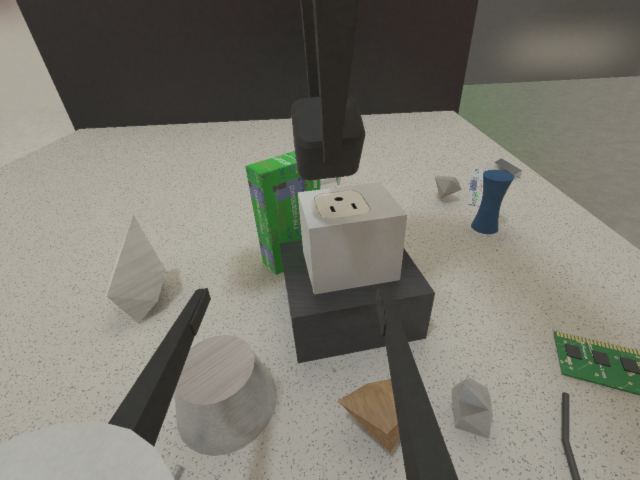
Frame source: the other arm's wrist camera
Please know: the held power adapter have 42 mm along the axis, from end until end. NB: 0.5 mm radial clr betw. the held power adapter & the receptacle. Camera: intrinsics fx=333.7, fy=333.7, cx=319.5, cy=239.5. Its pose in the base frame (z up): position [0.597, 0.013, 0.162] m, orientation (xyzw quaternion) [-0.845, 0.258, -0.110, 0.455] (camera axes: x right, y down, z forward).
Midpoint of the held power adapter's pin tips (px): [324, 174]
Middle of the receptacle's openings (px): [341, 203]
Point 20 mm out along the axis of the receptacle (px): [340, 171]
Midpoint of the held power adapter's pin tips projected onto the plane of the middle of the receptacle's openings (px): [326, 205]
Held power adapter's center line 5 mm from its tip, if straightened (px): [324, 165]
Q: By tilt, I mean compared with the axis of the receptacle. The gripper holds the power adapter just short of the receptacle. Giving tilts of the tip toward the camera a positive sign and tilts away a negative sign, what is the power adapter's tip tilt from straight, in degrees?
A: -32°
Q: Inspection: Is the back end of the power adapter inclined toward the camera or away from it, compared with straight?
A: The back end is inclined 32° toward the camera.
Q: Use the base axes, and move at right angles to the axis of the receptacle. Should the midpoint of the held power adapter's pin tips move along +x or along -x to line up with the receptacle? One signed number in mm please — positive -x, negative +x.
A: -8.4
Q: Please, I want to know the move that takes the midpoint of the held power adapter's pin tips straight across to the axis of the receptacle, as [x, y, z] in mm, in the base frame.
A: [8.4, -3.3, 0.0]
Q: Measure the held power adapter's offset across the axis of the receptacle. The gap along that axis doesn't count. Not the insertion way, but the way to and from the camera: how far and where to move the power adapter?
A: 1.9 mm farther from the camera
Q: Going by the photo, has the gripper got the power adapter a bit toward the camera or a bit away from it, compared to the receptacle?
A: A bit toward the camera, 1.9 mm.
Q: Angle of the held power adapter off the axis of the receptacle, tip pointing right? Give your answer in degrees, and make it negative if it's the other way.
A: -4
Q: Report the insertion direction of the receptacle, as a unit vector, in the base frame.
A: [0.00, 0.00, -1.00]
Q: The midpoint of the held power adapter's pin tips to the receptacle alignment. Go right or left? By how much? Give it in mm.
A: Right, 8.8 mm
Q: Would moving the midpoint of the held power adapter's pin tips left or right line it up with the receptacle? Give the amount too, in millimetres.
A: Right, 8.8 mm
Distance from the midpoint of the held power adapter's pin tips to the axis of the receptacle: 9.0 mm
